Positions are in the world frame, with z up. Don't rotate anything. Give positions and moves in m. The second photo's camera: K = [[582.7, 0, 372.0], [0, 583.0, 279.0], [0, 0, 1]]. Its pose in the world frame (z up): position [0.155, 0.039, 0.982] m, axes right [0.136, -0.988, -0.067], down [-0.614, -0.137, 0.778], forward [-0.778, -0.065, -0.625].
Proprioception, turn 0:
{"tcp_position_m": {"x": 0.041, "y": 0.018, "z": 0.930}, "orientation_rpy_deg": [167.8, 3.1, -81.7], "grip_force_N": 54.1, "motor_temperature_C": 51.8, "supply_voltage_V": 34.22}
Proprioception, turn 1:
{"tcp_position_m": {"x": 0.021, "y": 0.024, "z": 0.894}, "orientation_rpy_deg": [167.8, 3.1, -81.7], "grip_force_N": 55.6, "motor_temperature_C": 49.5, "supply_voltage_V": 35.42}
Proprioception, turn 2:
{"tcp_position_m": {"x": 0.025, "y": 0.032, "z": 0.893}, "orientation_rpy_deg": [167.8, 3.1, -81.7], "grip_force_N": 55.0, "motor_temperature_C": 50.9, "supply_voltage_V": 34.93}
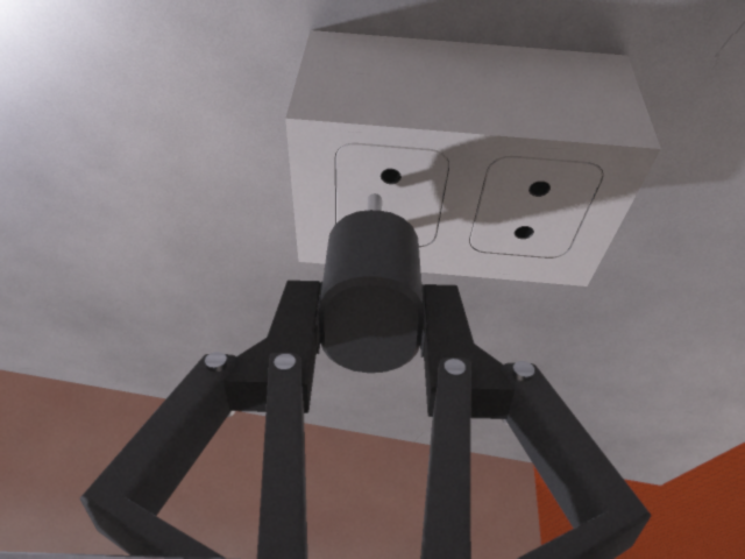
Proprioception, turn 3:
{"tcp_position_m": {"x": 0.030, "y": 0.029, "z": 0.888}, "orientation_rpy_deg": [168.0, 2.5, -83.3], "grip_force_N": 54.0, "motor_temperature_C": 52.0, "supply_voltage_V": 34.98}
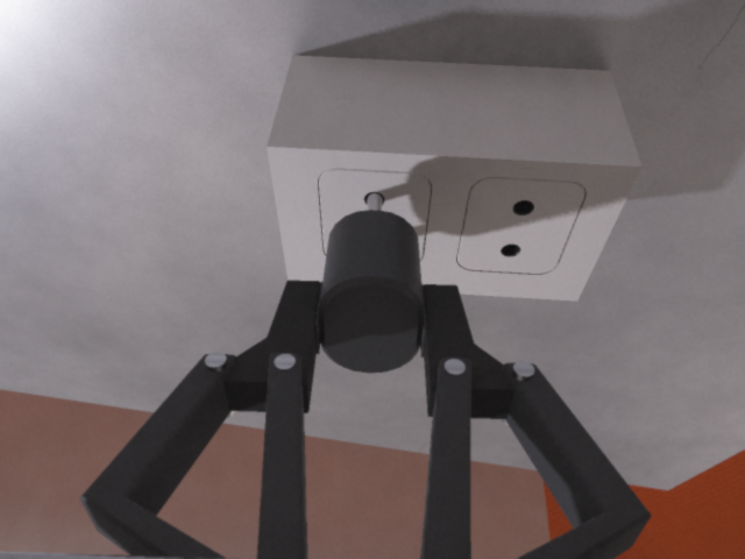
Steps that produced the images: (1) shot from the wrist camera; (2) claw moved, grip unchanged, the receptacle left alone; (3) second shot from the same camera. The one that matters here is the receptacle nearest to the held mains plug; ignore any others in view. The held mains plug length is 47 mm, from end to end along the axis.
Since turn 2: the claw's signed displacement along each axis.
{"x": 0.005, "y": -0.003, "z": -0.005}
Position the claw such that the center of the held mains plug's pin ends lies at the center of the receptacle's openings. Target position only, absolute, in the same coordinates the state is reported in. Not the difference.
{"x": 0.029, "y": 0.029, "z": 0.886}
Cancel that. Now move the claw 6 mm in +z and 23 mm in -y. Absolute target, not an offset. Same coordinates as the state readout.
{"x": 0.030, "y": 0.006, "z": 0.894}
